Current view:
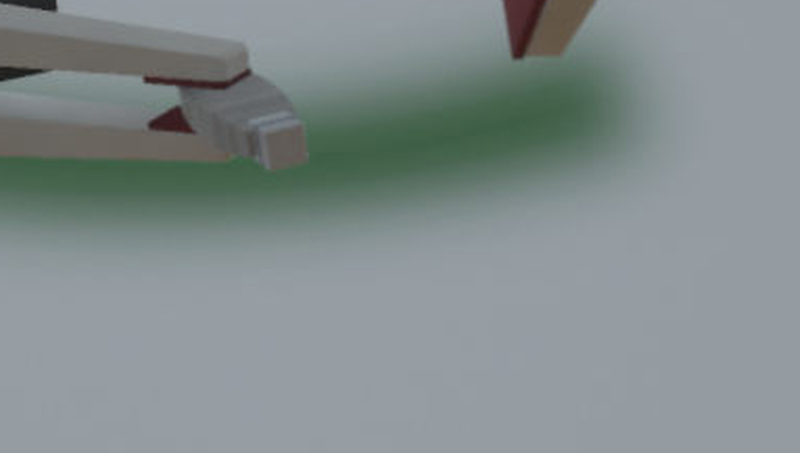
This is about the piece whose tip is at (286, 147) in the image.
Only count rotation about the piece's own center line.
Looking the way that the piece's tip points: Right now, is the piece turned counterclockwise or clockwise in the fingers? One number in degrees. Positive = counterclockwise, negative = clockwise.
-5

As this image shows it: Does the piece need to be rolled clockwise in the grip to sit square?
yes

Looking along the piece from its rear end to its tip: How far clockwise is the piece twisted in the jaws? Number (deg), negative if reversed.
+5
